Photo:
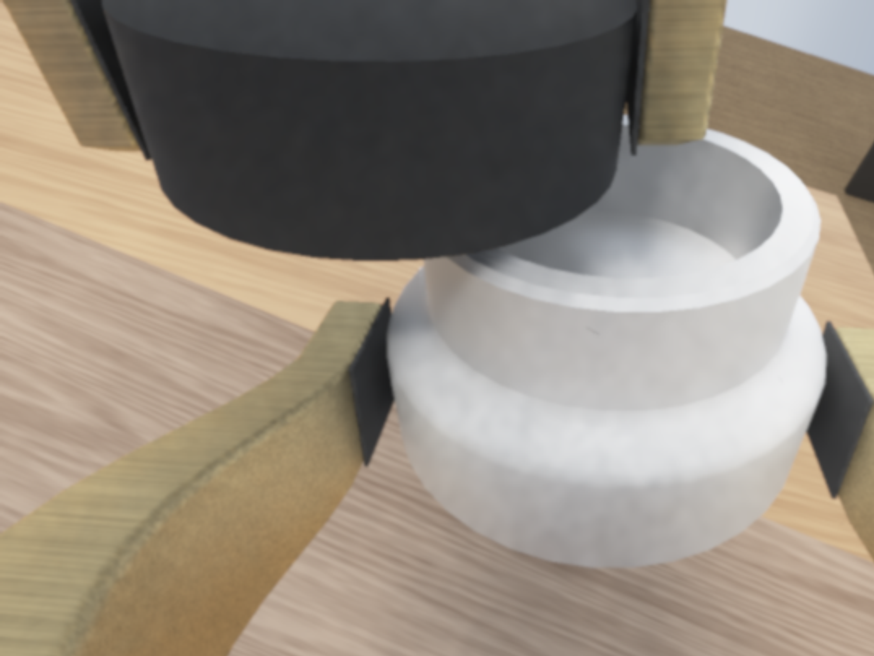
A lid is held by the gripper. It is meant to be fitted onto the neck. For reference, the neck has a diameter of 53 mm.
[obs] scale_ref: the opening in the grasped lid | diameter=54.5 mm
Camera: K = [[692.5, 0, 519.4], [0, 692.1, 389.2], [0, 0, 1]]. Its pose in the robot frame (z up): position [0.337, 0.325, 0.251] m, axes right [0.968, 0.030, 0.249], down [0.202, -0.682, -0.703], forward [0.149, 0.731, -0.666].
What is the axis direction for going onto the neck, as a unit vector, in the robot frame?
[0.25, -0.01, -0.97]
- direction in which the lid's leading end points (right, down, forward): [-0.04, 0.76, 0.65]
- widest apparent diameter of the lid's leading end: 455 px
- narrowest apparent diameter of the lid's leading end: 181 px

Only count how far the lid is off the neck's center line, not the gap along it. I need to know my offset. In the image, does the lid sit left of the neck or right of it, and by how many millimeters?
Left of it, 29.3 mm

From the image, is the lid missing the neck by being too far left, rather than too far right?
Yes
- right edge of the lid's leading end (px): [614, 156]

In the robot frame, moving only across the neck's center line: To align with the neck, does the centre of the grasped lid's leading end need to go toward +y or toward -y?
-y

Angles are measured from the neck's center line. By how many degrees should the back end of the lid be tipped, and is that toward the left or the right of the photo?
2°, toward the left.
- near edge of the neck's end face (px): [644, 297]
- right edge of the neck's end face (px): [803, 185]
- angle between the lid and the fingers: 8°
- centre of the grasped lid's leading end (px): [396, 150]
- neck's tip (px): [614, 187]
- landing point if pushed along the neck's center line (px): [399, 174]

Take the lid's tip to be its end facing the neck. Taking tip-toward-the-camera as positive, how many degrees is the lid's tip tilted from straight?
2 degrees

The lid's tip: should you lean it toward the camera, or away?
away
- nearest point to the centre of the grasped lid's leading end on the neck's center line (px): [617, 163]
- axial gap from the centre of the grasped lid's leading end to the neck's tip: 3.4 mm
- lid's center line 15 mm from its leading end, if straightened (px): [381, 29]

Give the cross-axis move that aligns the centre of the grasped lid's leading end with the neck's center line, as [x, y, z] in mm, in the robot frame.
[28.5, -3.4, 7.5]

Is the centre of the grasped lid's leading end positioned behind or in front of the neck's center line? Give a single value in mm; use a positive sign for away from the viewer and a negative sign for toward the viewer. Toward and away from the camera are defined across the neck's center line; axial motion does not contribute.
5.0

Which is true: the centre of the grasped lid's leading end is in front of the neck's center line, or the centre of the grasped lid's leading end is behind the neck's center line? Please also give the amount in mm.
behind, 5.0 mm
